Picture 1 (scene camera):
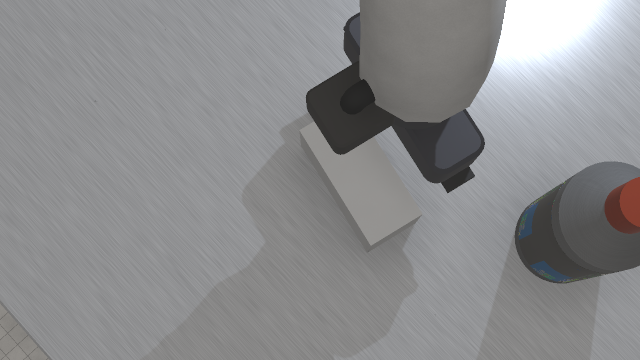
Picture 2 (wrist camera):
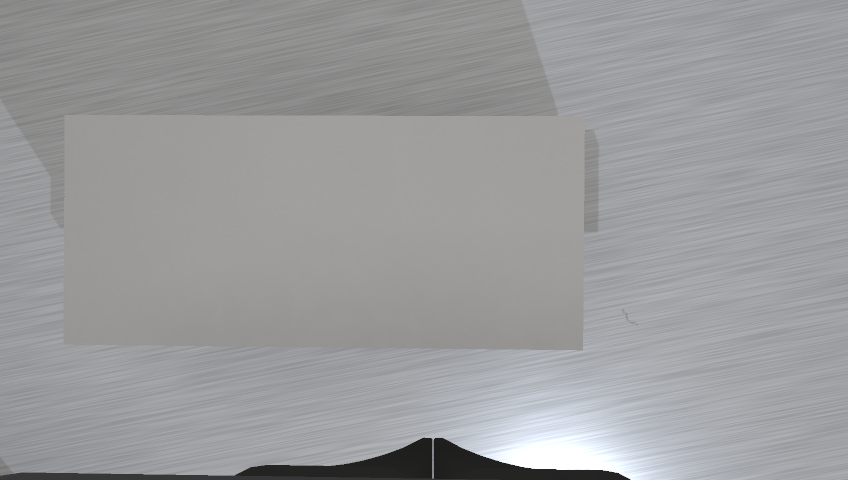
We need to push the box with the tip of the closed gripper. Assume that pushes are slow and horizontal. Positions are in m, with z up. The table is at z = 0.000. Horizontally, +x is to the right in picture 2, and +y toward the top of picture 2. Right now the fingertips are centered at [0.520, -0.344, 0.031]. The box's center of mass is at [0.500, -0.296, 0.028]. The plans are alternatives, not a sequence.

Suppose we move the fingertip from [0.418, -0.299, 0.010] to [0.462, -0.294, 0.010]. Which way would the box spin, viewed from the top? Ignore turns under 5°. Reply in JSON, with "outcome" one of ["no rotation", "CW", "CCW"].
{"outcome": "no rotation"}

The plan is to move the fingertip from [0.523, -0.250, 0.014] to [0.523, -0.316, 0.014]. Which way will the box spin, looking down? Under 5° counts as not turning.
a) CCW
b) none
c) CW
c

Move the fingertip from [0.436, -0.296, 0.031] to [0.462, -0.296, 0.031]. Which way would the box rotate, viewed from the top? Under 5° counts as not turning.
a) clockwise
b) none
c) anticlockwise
b

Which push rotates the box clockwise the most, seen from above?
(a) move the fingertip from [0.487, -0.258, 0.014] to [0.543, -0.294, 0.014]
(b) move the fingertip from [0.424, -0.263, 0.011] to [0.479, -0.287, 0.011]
(a)

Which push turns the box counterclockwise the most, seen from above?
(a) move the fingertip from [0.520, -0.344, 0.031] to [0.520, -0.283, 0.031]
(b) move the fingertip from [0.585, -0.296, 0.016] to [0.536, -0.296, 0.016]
(a)
